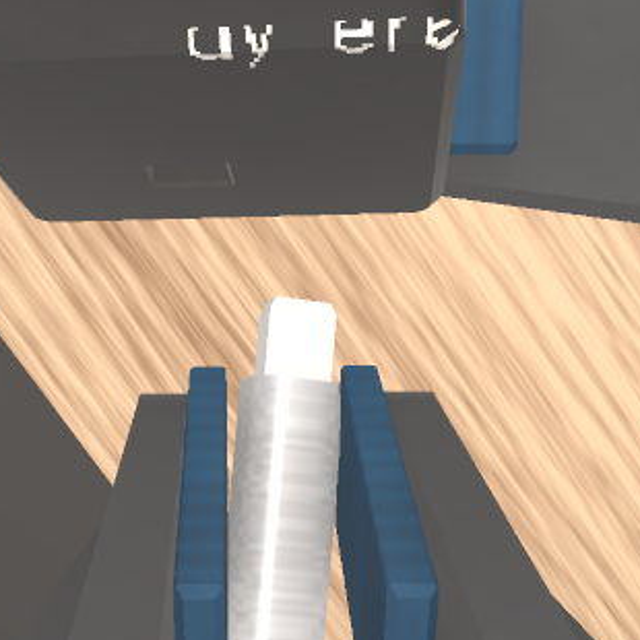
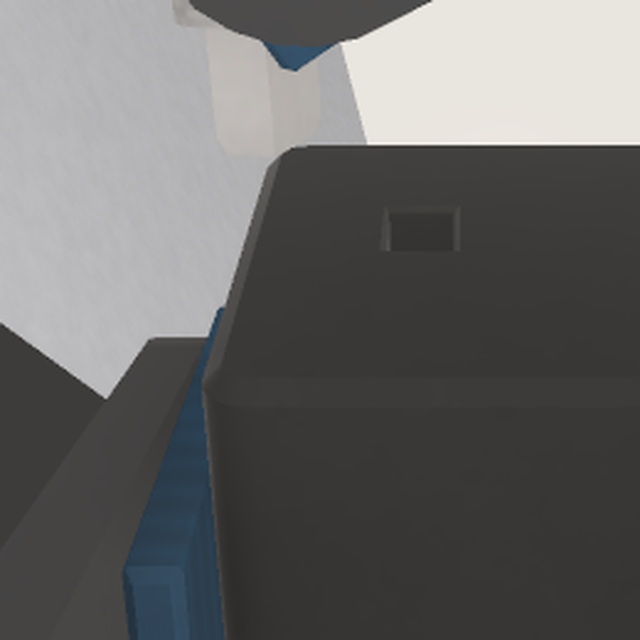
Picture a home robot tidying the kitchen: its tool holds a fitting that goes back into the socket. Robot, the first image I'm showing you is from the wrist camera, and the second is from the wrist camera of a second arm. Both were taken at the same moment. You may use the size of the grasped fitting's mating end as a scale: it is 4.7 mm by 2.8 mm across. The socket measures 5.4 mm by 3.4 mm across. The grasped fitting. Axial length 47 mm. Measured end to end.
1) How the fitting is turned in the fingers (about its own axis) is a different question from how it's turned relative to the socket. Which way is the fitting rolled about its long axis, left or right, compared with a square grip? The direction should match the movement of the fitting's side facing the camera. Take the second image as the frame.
Left

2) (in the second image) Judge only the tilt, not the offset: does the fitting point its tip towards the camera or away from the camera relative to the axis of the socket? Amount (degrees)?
4° towards

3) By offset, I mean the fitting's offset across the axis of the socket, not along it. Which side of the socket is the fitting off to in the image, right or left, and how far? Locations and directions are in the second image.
Left, 7.0 mm

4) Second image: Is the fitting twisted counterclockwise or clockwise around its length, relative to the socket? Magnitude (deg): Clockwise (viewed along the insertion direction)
21° clockwise

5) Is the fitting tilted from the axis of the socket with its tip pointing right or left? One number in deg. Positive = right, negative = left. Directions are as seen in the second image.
+2

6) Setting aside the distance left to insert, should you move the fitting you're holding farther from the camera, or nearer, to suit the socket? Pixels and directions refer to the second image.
Farther

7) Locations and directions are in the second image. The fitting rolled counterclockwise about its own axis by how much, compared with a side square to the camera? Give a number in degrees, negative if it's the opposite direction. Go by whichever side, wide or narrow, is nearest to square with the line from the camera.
-29
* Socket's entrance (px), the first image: [187, 176]
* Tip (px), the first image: [298, 302]
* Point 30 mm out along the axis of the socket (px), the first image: [175, 637]
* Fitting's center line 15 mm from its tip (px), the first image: [280, 518]
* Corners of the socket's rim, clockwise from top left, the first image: [142, 167], [224, 165], [231, 184], [152, 187]
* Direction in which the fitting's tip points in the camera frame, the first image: [0.09, -0.99, 0.11]
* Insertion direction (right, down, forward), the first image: [0.02, -0.99, 0.16]
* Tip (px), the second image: [272, 144]
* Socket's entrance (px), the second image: [421, 227]
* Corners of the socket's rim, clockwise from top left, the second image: [389, 208], [454, 208], [455, 248], [385, 248]
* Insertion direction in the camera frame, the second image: [0.00, 0.88, 0.47]
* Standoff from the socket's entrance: 6.9 mm
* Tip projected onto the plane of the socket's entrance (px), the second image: [280, 285]
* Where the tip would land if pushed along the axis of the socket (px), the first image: [299, 207]

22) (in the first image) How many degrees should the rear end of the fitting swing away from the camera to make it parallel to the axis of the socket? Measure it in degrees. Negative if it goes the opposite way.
-3

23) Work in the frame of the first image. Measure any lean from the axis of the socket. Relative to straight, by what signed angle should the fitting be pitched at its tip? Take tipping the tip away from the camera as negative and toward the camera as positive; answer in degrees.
-3°
